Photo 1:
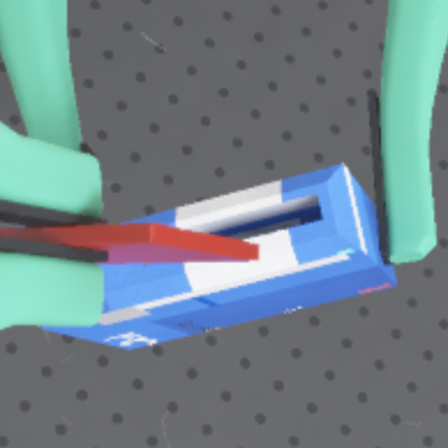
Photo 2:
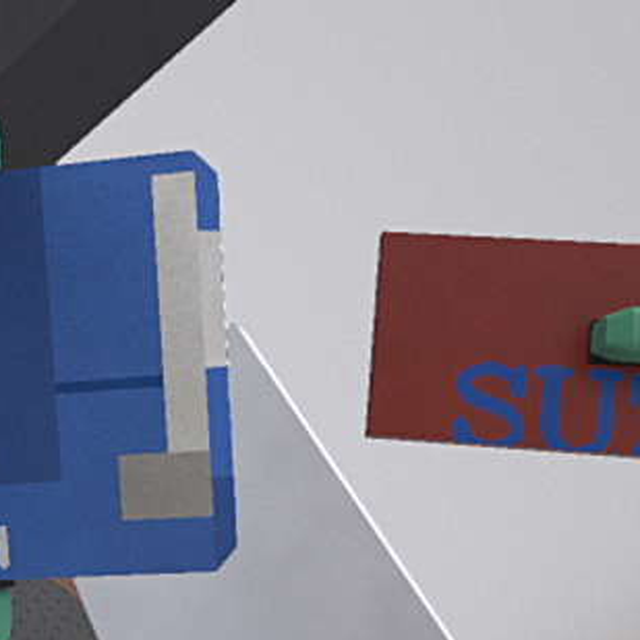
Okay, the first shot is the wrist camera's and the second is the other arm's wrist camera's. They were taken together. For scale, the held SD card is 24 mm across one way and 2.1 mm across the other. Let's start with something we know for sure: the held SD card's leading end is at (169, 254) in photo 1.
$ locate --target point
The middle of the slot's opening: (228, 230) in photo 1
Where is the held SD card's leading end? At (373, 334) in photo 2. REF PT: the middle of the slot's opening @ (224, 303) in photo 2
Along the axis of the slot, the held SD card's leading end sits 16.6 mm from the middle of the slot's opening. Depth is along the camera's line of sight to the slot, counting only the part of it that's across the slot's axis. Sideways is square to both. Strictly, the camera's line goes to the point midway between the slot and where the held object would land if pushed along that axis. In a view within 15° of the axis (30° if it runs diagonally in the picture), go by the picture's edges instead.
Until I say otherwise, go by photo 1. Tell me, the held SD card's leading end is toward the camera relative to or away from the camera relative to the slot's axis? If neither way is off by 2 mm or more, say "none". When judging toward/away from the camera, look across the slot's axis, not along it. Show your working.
Photo 1: leading end at (169, 254), slot at (228, 230)
Photo 2: leading end at (373, 334), slot at (224, 303)
Let g be the gap along the axis, d the offset away from photo 1's camera, and s the offset downward in photo 1
s ≈ 6.6 mm
In photo 1 it looks 4.5 mm out along the axis: 0.28 g + 0.96 d - 0.06 s = 4.5
In photo 2 it looks 16.6 mm out along the axis: 1.0 g - 0.01 d + 0.01 s = 16.6
Solving: g = 16.5 mm, d = 0.3 mm
So: none
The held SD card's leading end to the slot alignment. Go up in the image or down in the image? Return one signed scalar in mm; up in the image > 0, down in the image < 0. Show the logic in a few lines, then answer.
Leading end at (169, 254), slot at (228, 230)
Gap along the axis ≈ 16.6 mm
Pushed straight in, it lands at (202, 271)
Its miss has a component of 48.8 px down in the image
Scale that way ≈ 7.39 px/mm
Offset = 48.8 / 7.39 = 6.6 mm
So: 6.6
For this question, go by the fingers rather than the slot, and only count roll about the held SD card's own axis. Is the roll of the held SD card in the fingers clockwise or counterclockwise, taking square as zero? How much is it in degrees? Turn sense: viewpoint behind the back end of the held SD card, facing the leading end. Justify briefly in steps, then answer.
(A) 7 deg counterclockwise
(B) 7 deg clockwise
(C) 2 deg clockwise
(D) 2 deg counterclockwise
Across its leading end, its midline runs from (168, 263) to (169, 246)
Square in the fingers, that would run from (169, 263) to (168, 246)
So it's rolled about 2° clockwise
So: C
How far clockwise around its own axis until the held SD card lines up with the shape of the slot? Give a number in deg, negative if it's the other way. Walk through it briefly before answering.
Across its leading end, its midline runs from (168, 263) to (169, 246)
Matched to the slot, that would run from (170, 263) to (167, 246)
So it's rolled about 14° clockwise
So: -14
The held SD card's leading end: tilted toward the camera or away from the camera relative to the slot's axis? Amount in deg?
toward, 4 deg
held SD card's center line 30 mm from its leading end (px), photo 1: (55, 237)
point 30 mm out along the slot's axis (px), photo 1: (168, 190)
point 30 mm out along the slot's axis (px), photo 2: (503, 280)
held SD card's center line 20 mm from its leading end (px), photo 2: (555, 345)
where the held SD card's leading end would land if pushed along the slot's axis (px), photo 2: (227, 345)
